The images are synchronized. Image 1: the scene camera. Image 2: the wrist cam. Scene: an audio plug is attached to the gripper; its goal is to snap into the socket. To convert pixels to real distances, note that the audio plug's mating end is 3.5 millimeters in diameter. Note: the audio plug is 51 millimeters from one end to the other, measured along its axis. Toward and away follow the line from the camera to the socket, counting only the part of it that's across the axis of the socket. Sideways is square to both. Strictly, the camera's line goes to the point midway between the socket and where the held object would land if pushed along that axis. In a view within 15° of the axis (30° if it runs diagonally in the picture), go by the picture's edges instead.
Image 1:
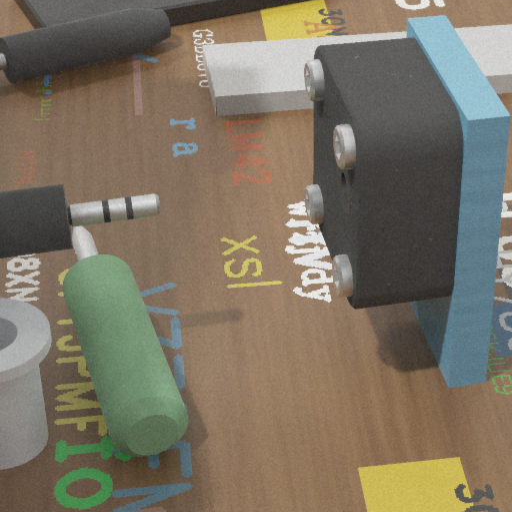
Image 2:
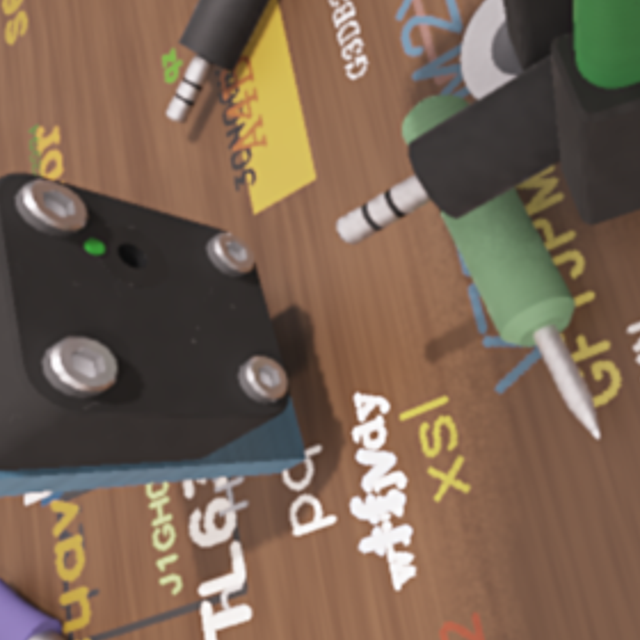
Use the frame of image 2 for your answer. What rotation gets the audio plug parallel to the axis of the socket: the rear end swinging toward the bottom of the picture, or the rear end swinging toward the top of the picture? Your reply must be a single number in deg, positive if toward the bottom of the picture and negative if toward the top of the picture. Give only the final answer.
-2
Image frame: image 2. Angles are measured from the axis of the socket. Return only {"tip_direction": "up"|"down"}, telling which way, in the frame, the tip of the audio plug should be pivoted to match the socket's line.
{"tip_direction": "down"}
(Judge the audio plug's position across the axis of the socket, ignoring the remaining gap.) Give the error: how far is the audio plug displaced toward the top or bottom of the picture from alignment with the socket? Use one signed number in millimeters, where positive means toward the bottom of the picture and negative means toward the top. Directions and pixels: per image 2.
+11.9 mm
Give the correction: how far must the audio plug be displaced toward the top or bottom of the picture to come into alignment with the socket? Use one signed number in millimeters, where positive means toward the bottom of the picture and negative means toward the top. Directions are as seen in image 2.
-11.9 mm
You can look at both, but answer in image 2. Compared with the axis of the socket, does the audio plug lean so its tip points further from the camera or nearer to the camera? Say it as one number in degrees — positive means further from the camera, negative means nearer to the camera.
-1
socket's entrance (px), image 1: (344, 184)
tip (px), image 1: (159, 204)
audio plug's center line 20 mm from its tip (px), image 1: (28, 221)
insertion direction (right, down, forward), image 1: [0.95, -0.12, 0.29]
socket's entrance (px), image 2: (132, 256)
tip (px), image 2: (344, 233)
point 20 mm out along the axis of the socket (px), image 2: (238, 178)
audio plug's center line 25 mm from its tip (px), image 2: (515, 133)
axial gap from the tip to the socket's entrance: 27.3 mm
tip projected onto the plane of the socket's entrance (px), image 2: (195, 331)
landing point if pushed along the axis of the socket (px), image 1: (329, 184)
